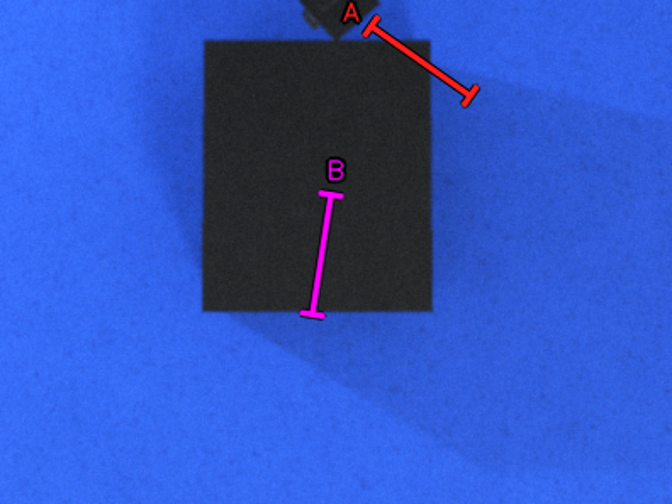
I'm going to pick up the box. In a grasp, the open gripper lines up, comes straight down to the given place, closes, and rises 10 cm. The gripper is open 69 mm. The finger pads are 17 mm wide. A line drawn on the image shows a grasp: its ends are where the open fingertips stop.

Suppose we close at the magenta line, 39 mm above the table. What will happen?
A finger hits the box on the way in.
